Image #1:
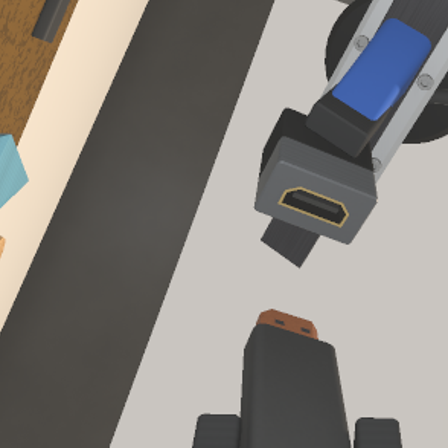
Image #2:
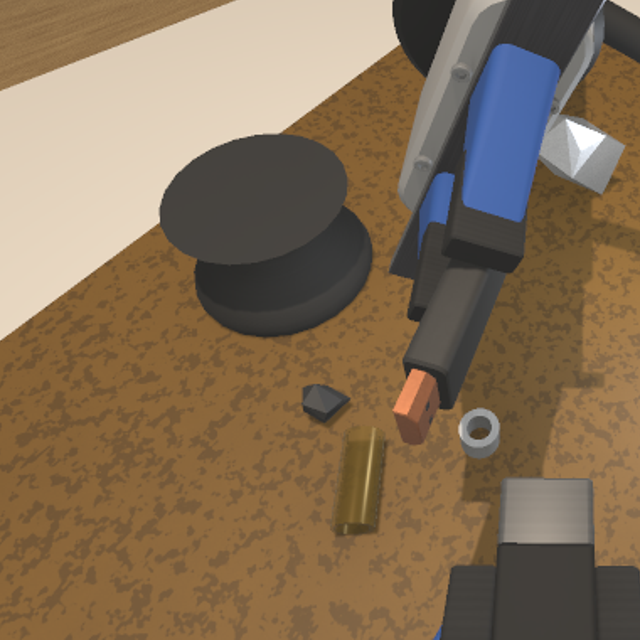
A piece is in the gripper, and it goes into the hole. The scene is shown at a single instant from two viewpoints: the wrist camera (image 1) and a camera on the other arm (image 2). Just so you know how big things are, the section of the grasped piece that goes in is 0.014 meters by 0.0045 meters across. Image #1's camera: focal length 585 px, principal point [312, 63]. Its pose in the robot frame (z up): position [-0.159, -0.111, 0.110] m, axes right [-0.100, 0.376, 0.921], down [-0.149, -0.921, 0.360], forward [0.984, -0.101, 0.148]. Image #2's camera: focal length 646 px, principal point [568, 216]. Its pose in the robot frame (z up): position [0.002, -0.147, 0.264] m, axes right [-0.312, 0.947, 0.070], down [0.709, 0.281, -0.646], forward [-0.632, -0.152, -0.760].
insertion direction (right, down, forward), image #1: [0.01, -0.43, 0.90]
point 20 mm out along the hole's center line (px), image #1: [314, 272]

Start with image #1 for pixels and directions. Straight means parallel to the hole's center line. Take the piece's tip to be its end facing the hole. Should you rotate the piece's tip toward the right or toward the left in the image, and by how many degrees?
Toward the right, 5°
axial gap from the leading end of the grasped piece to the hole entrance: 0.0102 m
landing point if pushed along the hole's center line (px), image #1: [290, 287]
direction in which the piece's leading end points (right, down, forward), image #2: [-0.25, 0.73, -0.64]

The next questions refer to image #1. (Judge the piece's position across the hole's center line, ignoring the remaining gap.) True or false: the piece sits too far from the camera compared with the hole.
True

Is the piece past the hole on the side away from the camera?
Yes
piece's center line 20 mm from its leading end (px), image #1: [291, 387]
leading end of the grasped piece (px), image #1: [288, 322]
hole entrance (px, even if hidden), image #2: [547, 499]

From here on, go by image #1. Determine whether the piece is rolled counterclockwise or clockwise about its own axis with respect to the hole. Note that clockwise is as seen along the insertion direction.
counterclockwise

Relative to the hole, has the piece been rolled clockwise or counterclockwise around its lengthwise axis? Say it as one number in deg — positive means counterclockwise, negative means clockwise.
+2
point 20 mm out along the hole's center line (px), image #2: [549, 394]
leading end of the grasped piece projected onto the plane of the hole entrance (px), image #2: [399, 489]

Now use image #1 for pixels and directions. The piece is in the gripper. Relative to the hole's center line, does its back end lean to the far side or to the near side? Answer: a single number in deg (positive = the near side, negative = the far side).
+14

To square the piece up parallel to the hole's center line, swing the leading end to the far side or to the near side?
near side
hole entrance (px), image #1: [315, 205]
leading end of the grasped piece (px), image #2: [408, 431]
